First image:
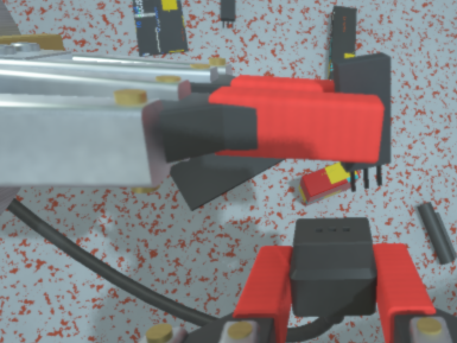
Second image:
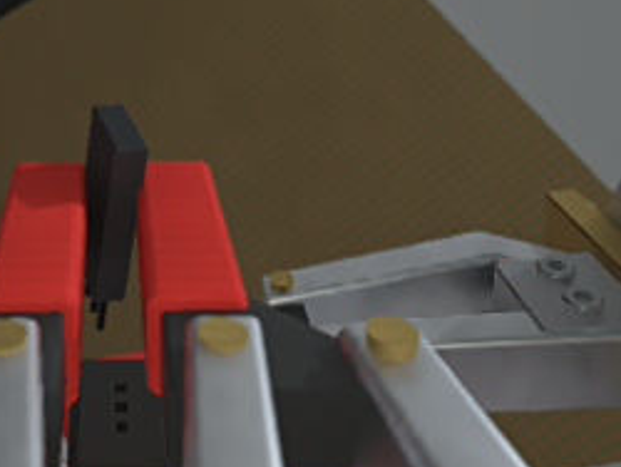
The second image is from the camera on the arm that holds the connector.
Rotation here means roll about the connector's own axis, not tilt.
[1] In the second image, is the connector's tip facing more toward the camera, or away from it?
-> Away
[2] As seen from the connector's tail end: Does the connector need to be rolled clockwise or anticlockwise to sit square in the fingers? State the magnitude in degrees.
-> Clockwise, 15 deg
